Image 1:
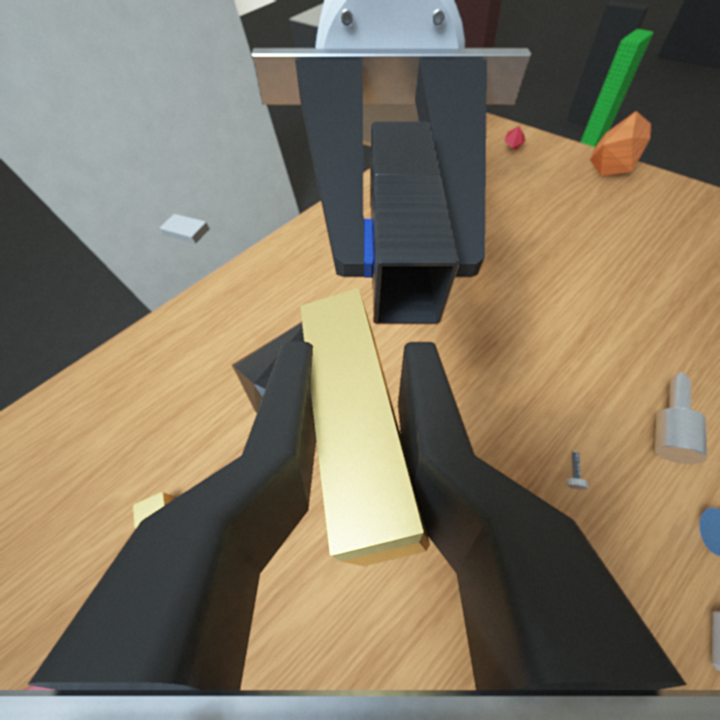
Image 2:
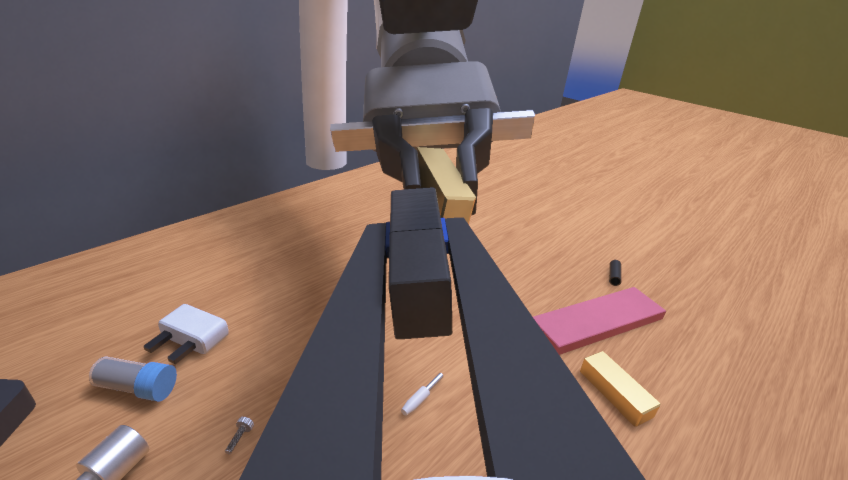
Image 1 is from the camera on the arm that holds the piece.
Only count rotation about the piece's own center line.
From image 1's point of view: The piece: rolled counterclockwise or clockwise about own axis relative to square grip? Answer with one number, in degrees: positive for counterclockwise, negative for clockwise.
13
